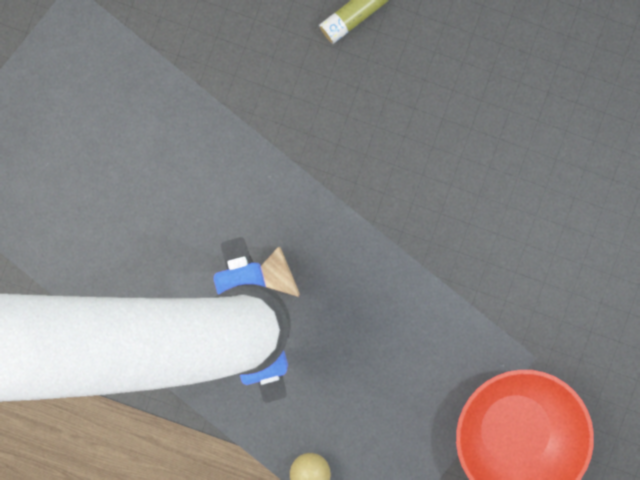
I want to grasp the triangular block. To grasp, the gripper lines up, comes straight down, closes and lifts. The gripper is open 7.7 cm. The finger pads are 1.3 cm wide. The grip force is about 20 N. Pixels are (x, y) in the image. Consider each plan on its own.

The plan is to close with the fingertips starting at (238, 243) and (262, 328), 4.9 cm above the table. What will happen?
The fingers miss it, and close on air.

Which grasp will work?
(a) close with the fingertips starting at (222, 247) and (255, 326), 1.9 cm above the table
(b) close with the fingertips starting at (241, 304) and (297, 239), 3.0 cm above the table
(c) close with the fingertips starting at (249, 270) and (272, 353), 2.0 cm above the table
(b)

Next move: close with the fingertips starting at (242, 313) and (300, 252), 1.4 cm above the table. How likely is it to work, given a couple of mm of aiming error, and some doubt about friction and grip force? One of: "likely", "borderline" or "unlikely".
likely

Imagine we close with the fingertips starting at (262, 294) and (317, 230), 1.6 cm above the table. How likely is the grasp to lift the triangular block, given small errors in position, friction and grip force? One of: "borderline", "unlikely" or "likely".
likely

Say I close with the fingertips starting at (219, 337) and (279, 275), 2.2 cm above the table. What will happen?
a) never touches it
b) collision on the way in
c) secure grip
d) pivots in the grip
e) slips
b
